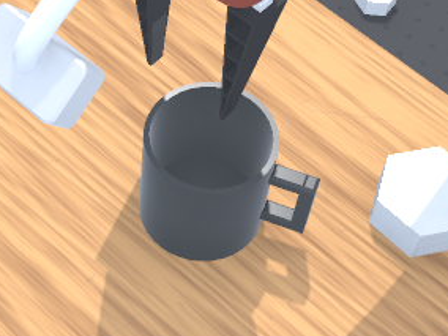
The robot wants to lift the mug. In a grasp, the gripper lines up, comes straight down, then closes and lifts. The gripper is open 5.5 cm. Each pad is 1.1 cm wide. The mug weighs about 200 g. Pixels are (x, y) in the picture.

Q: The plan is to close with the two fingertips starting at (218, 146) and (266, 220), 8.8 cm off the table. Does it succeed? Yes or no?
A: No
